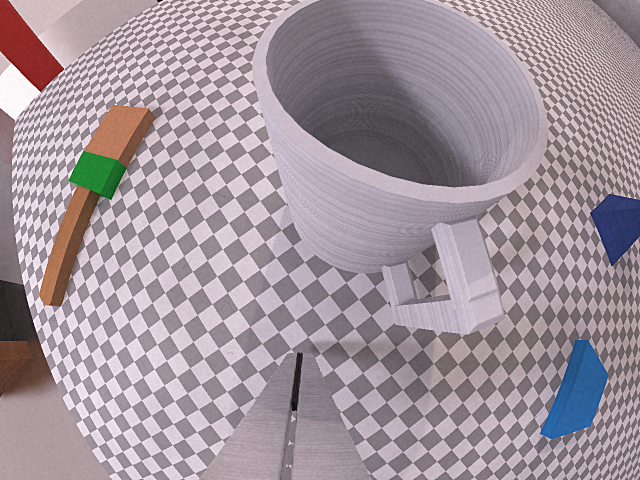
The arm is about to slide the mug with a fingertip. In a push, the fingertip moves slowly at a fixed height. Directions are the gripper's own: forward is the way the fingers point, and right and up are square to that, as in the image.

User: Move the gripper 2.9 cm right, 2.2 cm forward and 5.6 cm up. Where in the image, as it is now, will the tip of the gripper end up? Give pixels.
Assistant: (355, 234)

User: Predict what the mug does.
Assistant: It slides along with almost no turn.
